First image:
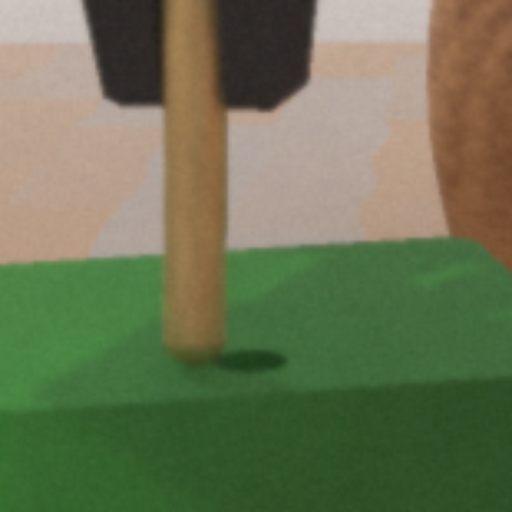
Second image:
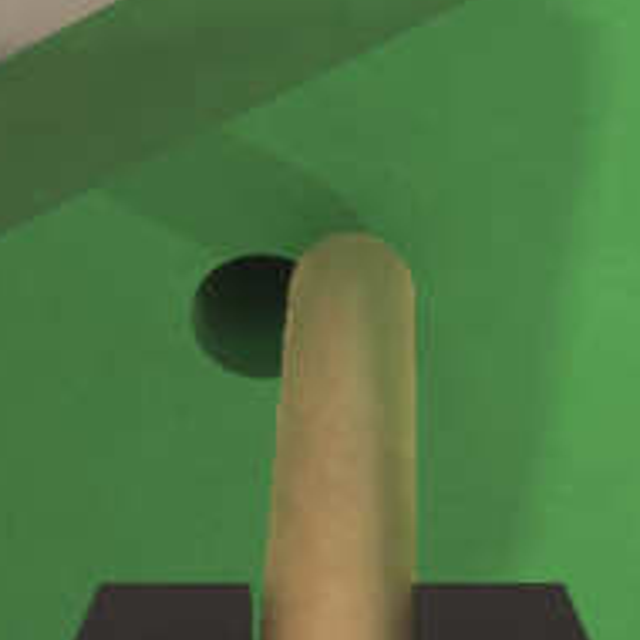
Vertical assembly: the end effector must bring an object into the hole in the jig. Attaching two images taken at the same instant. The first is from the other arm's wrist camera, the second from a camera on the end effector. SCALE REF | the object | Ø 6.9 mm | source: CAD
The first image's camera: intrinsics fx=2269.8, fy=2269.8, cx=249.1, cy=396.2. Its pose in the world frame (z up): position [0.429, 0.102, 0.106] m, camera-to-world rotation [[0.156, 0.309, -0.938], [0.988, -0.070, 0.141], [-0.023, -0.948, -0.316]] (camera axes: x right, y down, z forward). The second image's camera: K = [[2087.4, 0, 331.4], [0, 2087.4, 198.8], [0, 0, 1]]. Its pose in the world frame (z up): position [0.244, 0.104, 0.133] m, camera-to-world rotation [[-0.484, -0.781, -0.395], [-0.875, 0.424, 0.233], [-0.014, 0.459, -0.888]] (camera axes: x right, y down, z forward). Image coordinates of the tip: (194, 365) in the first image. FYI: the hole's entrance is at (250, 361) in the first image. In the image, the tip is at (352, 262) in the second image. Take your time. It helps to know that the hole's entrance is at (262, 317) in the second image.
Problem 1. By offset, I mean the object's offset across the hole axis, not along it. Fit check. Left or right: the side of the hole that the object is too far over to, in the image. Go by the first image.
Left

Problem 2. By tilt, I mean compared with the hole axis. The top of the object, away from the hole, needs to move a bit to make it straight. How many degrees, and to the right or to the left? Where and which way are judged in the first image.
2° to the left

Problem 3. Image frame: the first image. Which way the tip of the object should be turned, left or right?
It should be turned to the right.

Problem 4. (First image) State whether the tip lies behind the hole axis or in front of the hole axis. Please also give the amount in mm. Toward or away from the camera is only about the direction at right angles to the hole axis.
in front, 1.6 mm

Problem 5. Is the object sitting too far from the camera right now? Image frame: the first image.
No

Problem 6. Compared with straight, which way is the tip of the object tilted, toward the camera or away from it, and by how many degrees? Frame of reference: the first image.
Toward the camera, 3°
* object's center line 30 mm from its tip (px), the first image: (195, 90)
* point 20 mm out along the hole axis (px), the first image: (246, 182)
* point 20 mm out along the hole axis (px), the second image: (244, 528)
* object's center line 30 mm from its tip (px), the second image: (338, 630)
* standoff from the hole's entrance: 0.2 mm
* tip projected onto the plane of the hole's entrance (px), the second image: (352, 260)
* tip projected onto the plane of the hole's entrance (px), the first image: (194, 367)
